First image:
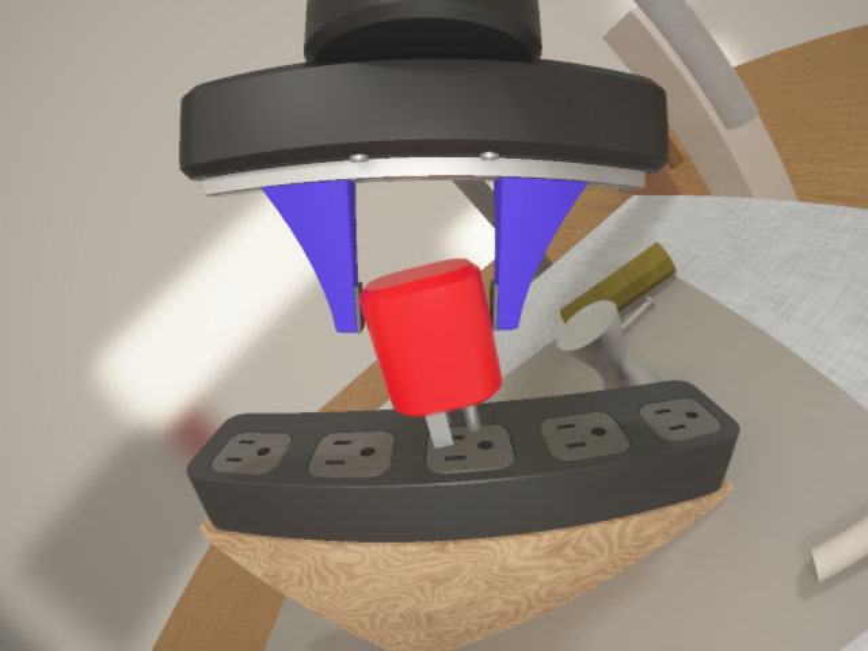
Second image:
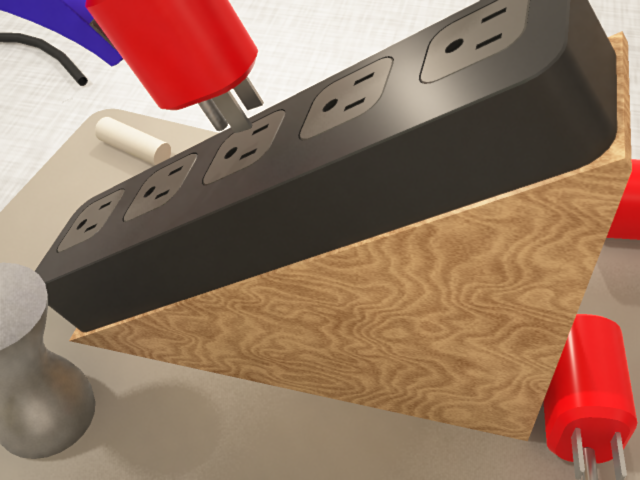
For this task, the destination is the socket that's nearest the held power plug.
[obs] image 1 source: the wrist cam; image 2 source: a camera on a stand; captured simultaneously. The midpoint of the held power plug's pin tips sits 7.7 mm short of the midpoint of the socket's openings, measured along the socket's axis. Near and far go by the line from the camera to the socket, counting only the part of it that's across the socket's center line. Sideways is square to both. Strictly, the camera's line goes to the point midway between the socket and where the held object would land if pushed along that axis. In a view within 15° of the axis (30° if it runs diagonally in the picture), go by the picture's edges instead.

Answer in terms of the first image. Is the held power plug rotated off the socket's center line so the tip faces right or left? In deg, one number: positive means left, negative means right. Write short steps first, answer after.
Tip at [458, 432]
50 mm back along its center line: [422, 294]
If it were straight, that would be at [447, 289]
The difference has a component of 25.0 px left
At about 3.38 px/mm, that's 25.0 / 3.38 = 7.4 mm
Its rear end leans asin(7.4 / 50) = 9° that way, so its tip points right
So: -9

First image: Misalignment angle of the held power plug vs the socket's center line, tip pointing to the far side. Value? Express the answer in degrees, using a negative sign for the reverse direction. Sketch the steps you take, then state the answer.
If it were straight, the held power plug would be seen about 57° from end-on
It's seen about 55° from end-on
Its rear end leans 57 - 55 = 2° to the near side, so its tip points to the far side
So: 2

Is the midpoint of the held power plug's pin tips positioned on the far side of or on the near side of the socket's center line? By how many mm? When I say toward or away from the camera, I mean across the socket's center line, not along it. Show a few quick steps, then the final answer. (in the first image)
The first image: tip at [458, 432], socket at [469, 446]
The second image: tip at [237, 122], socket at [243, 147]
Let g be the gap along the axis, d the offset away from the first image's camera, and s the offset to the right in the first image
s ≈ -3.6 mm
In the first image it looks 5.2 mm out along the axis: 0.81 g + 0.58 d + 0.01 s = 5.2
In the second image it looks 6.9 mm out along the axis: 0.94 g - 0.25 d + 0.23 s = 6.9
Solving: g = 7.7 mm, d = -1.8 mm
So: 1.8 mm to the near side
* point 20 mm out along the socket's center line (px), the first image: [466, 397]
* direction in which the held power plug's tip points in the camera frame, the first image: [0.24, 0.92, 0.32]
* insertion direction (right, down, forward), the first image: [0.09, 0.95, 0.30]
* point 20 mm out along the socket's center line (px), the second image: [202, 102]
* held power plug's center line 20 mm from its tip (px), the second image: [203, 71]
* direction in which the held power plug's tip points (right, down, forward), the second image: [0.46, 0.70, 0.54]
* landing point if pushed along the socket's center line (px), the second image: [252, 139]
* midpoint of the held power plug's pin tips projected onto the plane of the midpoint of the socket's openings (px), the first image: [459, 450]
